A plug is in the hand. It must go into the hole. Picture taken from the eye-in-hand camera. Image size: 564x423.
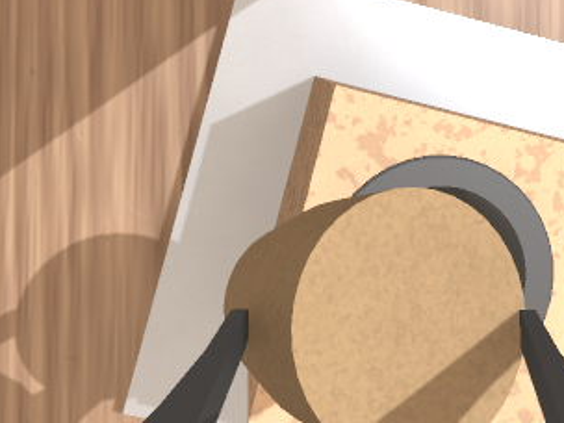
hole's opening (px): x=439, y=275
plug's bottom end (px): x=297, y=303
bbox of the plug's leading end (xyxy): [224, 225, 366, 385]
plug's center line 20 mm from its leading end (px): x=349, y=311
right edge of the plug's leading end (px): x=367, y=299
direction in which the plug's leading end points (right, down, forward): [-0.46, 0.22, 0.86]
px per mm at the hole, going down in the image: 5.6
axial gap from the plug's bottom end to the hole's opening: 17.4 mm
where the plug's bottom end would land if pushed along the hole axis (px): x=292, y=279
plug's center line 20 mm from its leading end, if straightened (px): x=305, y=338
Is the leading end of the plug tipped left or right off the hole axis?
left
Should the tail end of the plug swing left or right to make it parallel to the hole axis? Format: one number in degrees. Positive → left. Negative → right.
+18.8
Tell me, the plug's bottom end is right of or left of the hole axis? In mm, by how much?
26.6 mm left
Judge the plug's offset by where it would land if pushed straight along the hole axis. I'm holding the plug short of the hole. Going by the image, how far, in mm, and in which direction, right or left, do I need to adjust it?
26.6 mm, right
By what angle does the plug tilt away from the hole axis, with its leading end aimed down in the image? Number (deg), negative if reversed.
+9.2
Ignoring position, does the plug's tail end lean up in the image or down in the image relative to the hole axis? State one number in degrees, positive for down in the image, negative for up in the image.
-9.2
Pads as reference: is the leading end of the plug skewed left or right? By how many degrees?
27.0° left
